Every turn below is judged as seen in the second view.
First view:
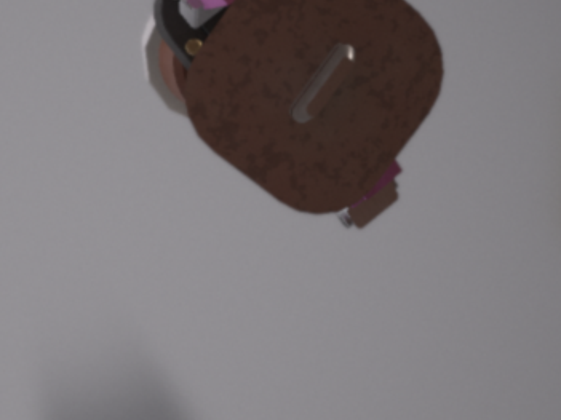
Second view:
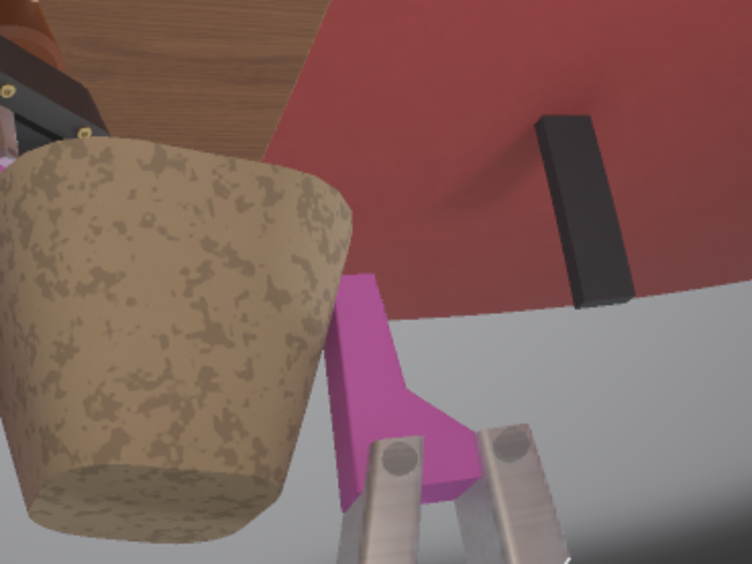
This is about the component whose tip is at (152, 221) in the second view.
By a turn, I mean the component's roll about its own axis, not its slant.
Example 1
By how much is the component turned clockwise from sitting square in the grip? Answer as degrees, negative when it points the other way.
16.1
